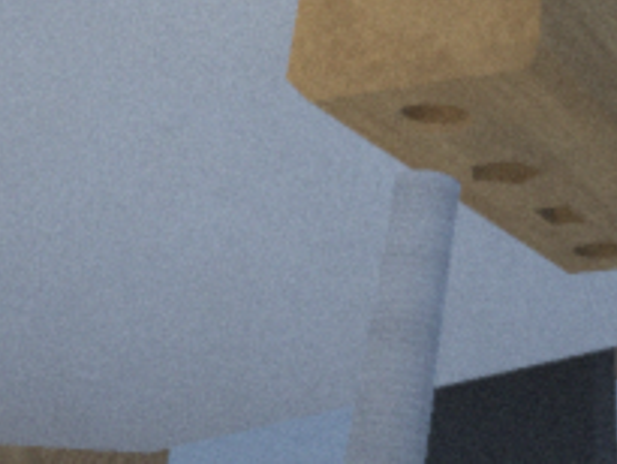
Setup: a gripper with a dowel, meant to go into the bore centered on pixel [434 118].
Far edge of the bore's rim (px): [433, 130]
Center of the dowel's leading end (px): [427, 182]

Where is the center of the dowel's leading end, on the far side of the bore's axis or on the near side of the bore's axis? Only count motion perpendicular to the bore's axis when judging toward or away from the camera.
Near side

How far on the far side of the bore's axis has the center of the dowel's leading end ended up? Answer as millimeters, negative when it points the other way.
-6.1
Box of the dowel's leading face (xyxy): [394, 169, 460, 194]

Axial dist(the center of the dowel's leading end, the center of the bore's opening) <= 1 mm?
No
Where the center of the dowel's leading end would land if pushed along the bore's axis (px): [433, 91]
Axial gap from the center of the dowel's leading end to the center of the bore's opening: 6.8 mm

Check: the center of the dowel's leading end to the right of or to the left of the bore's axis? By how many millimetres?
Left, 0.2 mm
